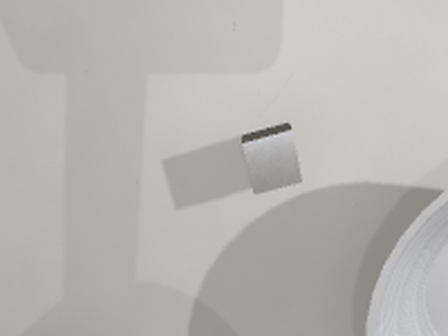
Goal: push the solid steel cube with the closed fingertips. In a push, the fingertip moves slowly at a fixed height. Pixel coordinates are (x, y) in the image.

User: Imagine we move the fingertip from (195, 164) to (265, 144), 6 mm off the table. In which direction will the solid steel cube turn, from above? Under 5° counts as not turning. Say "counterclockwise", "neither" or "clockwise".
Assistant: clockwise
